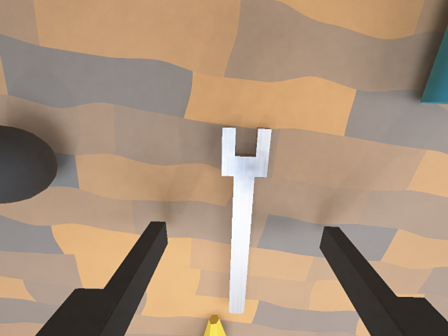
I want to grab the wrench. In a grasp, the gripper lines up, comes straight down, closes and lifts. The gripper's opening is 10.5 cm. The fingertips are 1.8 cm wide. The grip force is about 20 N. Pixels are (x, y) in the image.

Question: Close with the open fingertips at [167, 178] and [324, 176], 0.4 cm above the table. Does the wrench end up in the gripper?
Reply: Yes
